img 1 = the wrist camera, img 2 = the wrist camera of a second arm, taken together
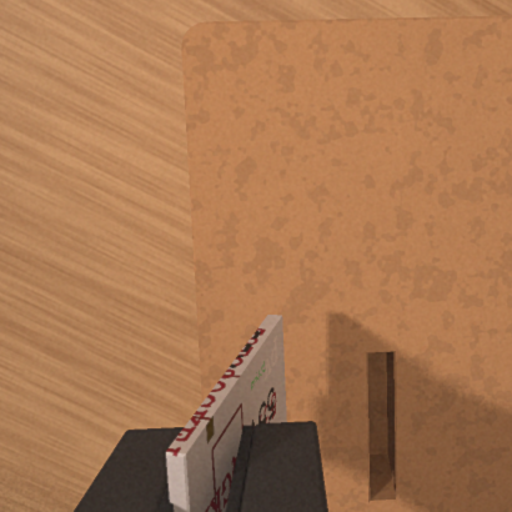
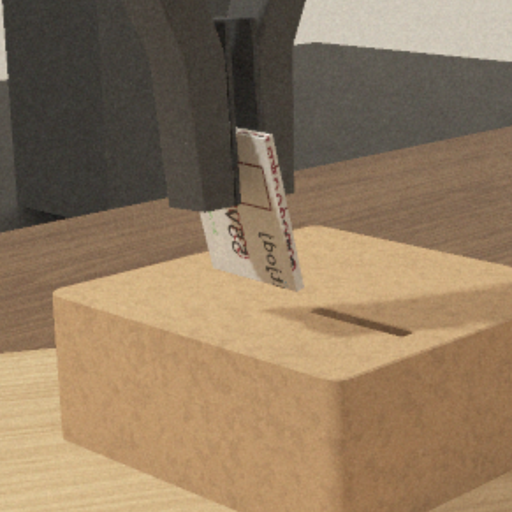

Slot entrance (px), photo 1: [382, 428]
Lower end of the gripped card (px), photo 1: [279, 392]
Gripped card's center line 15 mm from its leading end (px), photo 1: [242, 456]
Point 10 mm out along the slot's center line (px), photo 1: [388, 466]
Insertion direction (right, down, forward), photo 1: [-0.05, -0.15, 0.99]
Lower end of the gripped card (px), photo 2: [257, 278]
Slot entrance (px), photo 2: [360, 321]
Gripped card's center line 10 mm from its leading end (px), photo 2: [247, 232]
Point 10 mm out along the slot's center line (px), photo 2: [359, 272]
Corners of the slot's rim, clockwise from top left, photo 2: [306, 310], [321, 306], [416, 331], [401, 336]
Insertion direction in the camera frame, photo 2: [0.00, 0.96, 0.26]
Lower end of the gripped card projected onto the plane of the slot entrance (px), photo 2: [259, 326]
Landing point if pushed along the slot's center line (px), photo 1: [282, 359]
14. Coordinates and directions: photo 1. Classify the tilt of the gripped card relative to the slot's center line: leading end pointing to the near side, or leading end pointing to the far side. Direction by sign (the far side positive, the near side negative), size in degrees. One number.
-1
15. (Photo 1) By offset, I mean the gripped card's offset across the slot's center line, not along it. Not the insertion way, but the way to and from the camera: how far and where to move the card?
13 mm farther from the camera
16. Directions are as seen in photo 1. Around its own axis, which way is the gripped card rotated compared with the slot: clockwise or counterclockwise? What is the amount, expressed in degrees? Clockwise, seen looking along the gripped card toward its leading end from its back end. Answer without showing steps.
0°
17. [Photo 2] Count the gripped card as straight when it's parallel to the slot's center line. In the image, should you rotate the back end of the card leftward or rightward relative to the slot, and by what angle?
Rightward, 9°
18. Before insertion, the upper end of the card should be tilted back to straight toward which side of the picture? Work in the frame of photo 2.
Right
